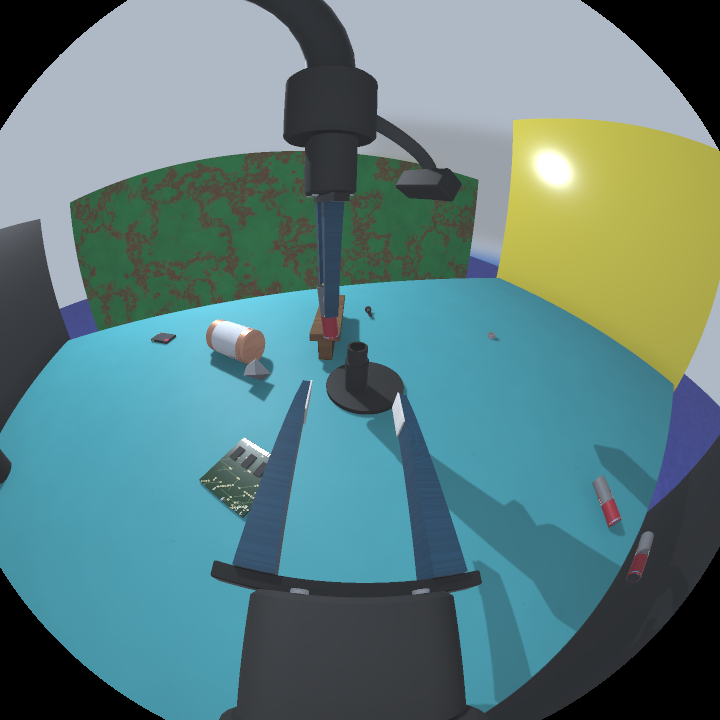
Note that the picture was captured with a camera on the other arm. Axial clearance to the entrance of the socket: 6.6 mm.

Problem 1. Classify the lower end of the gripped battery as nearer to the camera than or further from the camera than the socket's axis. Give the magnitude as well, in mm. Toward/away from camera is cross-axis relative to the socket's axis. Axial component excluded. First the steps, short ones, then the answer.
Tip at (331, 336), socket at (357, 346)
Gap along the axis ≈ 6.6 mm
Pushed straight in, it lands at (331, 342)
Its miss has a component of 3.4 px further from the camera
Scale that way ≈ 0.54 px/mm
Offset = 3.4 / 0.54 = 6.3 mm
Answer: 6.3 mm further
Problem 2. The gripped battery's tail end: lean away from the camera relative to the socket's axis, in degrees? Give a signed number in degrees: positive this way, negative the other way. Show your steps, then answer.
Tip at (331, 336)
10 mm back along its center line: (330, 327)
If it were straight, that would be at (331, 327)
The difference has a component of 0.3 px further from the camera
At about 0.49 px/mm, that's 0.3 / 0.49 = 0.6 mm
Its tail end leans asin(0.6 / 10) = 3° that way, so its tip points nearer to the camera
Answer: 3
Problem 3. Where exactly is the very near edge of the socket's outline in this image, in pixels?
(358, 350)
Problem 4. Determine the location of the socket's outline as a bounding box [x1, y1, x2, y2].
[349, 342, 365, 350]
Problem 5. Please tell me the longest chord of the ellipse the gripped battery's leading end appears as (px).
15
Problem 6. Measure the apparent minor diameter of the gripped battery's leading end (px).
6
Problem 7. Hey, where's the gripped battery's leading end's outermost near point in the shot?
(330, 340)
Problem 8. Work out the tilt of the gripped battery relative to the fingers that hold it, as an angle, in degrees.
7
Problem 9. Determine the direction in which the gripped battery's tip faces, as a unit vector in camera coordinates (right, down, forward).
[0.08, 0.88, 0.47]
